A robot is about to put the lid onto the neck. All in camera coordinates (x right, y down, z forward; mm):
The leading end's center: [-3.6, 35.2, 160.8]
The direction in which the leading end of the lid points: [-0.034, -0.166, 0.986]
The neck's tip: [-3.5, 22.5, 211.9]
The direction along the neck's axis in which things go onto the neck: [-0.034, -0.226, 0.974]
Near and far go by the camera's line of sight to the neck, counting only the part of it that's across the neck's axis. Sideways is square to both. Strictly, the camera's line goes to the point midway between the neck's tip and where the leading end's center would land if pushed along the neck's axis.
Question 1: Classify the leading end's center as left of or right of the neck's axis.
left
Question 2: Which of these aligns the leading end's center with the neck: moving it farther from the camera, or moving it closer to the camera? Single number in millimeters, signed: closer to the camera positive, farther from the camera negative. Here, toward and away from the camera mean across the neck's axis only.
+0.8
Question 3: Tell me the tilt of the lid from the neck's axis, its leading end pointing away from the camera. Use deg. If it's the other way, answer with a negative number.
+3
